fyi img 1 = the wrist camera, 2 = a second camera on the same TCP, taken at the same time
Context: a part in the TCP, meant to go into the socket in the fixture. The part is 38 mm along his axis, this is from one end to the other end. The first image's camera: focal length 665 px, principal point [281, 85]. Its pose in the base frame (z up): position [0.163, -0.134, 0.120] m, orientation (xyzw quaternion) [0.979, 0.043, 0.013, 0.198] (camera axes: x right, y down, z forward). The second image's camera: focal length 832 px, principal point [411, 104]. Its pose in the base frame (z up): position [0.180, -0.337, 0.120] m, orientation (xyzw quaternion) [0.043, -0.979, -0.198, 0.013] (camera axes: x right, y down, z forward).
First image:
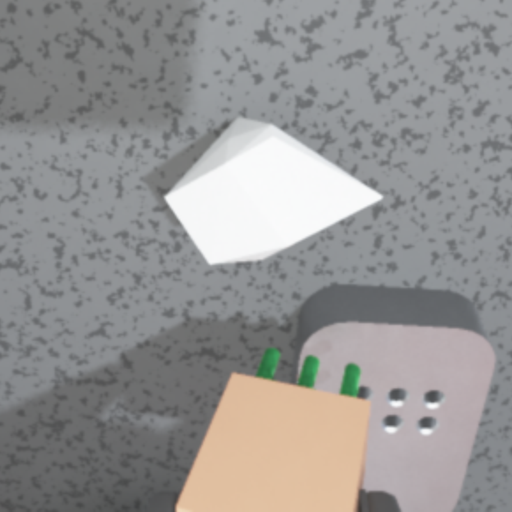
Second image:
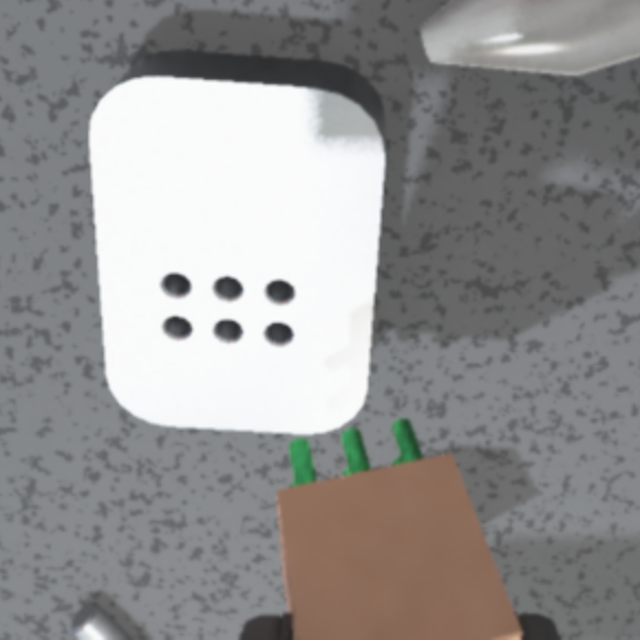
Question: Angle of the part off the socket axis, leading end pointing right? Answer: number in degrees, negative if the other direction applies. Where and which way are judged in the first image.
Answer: +14
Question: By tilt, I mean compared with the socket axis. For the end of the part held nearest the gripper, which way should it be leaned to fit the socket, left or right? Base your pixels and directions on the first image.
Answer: right
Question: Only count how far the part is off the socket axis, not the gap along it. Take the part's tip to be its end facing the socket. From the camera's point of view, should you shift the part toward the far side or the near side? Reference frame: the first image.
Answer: The far side
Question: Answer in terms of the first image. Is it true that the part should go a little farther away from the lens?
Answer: Yes
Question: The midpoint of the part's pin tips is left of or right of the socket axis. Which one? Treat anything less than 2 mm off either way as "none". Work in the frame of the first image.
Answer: Left
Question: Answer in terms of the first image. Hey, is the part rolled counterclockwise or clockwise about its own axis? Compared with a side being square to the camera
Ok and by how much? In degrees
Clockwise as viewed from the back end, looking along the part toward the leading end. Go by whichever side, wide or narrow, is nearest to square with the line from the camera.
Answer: 10 degrees counterclockwise
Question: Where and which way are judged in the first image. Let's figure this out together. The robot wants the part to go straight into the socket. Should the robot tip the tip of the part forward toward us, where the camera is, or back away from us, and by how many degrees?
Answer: Forward toward us, 4 degrees.
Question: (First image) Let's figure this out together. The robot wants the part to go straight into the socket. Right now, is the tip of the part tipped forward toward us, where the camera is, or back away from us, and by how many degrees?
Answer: Back away from us, 4 degrees.
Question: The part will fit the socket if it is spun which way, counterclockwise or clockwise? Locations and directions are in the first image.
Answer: clockwise
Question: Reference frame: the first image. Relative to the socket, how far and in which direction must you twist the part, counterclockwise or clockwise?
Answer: Twist it 4° clockwise.
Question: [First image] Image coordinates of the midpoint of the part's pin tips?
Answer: [311, 377]
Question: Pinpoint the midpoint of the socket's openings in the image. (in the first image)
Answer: [394, 410]
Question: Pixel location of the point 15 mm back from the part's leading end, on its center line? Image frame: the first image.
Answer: [294, 440]
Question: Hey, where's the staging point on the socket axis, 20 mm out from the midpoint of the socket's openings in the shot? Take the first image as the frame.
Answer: [412, 496]
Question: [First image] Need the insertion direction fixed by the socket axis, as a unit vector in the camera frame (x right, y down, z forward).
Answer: [-0.01, -0.39, 0.92]
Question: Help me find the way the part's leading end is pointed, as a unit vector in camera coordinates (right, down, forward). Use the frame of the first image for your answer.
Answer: [0.24, -0.35, 0.91]
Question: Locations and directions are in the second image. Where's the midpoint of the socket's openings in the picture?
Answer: [228, 310]
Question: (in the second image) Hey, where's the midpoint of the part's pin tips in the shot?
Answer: [351, 455]
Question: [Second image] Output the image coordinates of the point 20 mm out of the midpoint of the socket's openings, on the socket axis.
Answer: [199, 402]
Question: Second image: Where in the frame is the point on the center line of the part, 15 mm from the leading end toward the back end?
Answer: [373, 538]
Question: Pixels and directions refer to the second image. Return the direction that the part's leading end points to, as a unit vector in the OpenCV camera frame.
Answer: [-0.26, -0.41, 0.88]
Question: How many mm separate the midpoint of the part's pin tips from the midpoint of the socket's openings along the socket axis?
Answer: 10 mm
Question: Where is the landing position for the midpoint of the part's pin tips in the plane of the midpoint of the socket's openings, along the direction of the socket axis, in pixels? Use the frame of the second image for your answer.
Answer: [355, 409]
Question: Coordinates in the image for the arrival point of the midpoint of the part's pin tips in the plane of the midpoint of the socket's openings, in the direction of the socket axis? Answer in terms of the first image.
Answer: [309, 341]
